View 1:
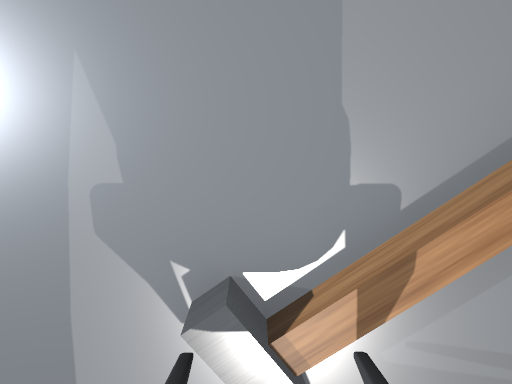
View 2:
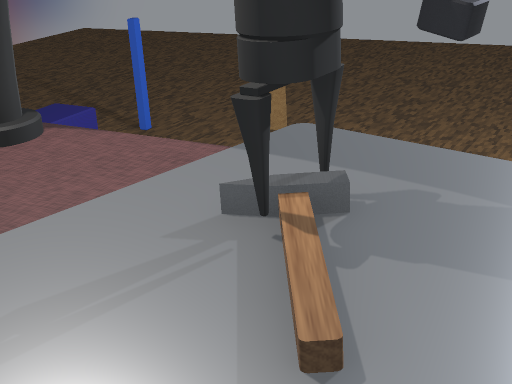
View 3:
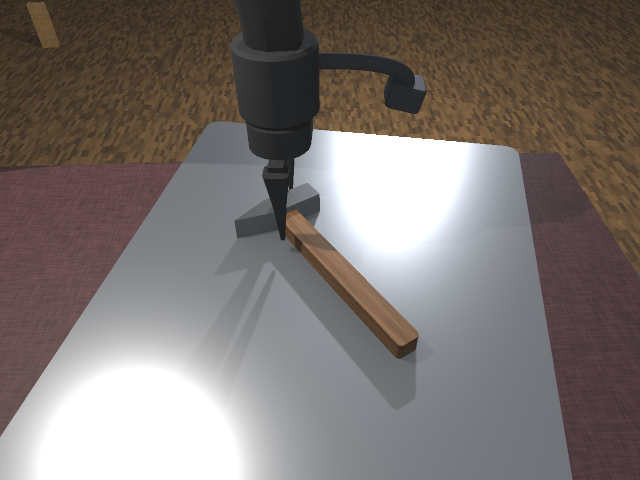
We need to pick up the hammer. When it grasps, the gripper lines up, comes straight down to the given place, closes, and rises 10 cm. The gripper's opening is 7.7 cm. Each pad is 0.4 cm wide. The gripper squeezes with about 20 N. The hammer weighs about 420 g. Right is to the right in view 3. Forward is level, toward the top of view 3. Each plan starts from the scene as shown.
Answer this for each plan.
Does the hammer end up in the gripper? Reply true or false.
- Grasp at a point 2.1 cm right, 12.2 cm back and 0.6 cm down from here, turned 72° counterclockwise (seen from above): false
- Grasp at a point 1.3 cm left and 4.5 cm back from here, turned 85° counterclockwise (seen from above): false
